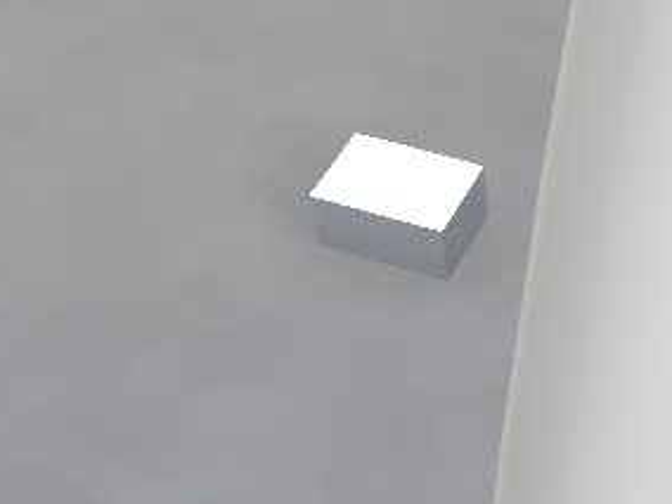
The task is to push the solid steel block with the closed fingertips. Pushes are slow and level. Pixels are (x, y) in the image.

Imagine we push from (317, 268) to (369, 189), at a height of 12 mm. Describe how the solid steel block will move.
It slides, and turns clockwise by about 50° (seen from above).
